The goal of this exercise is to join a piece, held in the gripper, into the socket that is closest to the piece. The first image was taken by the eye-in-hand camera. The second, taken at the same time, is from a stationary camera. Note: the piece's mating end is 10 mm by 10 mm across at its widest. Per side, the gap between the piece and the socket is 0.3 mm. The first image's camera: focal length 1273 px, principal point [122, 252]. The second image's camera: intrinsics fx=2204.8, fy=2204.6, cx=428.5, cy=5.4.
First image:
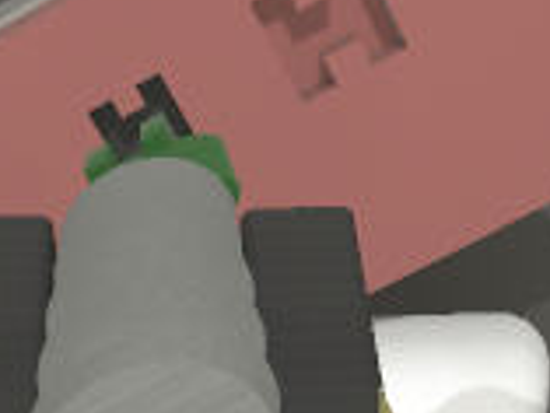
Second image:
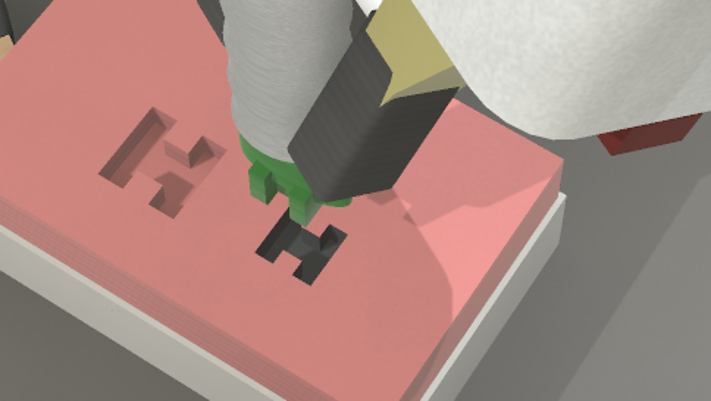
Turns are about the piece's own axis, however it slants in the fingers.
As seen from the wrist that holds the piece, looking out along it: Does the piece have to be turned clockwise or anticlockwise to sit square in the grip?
clockwise

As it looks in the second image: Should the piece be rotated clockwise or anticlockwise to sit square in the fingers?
clockwise
